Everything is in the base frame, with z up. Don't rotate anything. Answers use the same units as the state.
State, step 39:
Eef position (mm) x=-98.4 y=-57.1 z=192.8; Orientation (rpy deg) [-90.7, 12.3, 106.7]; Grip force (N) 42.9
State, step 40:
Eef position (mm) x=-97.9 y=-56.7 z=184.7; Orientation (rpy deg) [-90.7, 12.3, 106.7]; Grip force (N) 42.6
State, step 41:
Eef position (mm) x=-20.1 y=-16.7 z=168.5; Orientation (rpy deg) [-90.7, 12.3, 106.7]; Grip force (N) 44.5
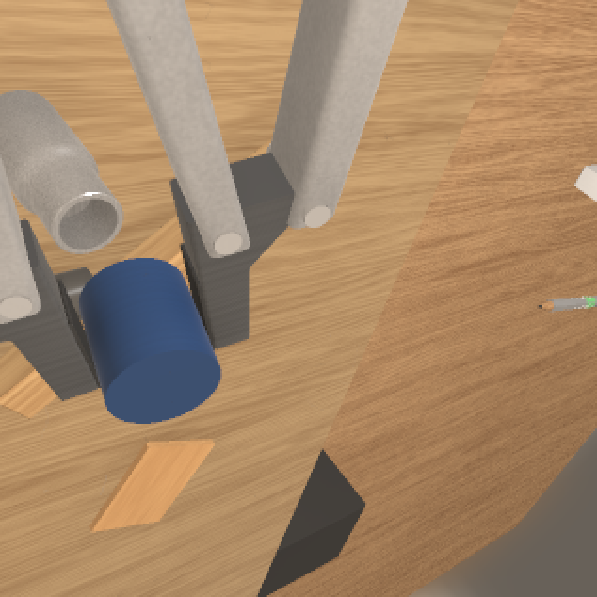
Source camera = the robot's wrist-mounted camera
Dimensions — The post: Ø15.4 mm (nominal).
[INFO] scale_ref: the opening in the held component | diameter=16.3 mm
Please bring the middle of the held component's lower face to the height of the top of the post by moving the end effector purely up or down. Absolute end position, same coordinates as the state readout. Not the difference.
x=-20.1 y=-16.7 z=147.8

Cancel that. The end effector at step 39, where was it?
x=-98.4 y=-57.1 z=192.8
